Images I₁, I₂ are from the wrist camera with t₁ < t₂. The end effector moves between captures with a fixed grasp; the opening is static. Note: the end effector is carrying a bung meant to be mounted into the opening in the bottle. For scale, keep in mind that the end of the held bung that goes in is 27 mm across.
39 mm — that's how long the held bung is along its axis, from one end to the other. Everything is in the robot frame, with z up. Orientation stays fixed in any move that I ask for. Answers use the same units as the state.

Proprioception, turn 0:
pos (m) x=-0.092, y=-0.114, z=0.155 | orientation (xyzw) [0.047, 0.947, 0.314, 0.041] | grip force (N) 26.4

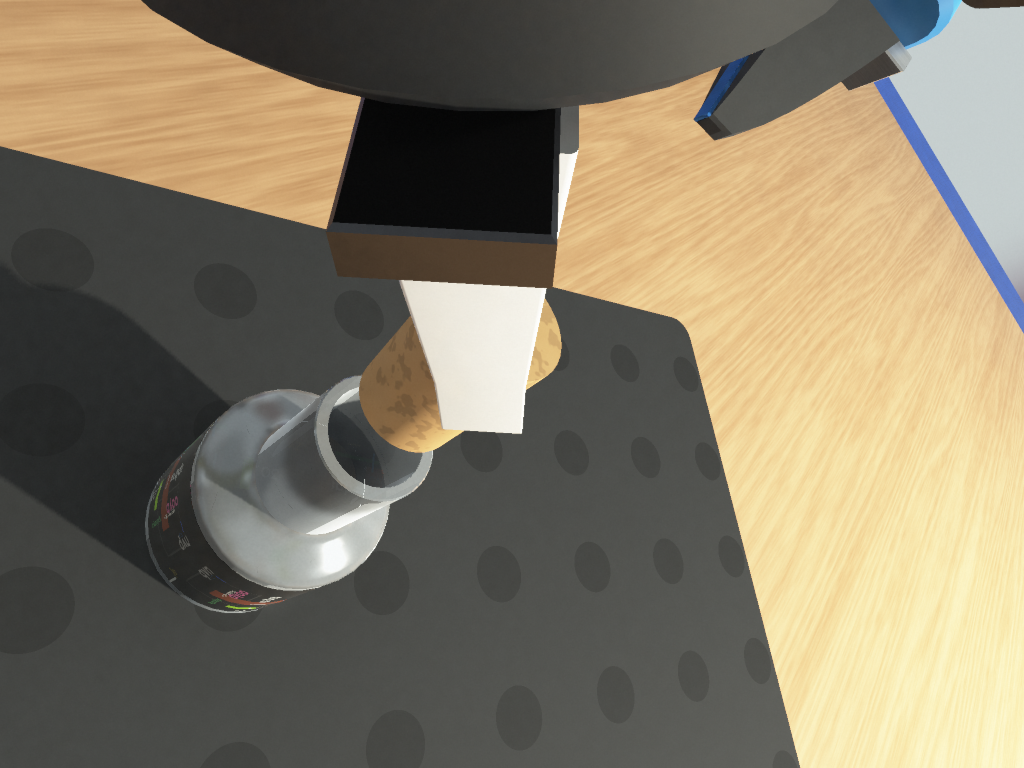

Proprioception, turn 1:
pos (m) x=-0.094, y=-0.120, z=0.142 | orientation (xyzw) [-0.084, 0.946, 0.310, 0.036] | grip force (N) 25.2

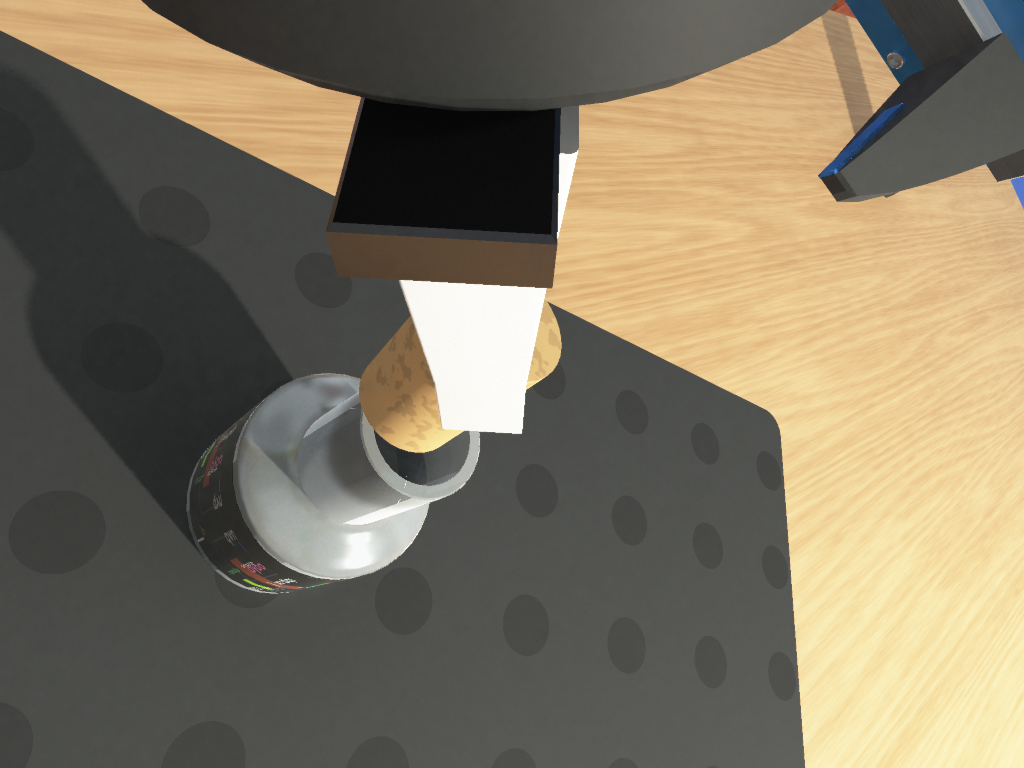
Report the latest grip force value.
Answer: 25.2 N
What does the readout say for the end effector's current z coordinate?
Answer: 0.142
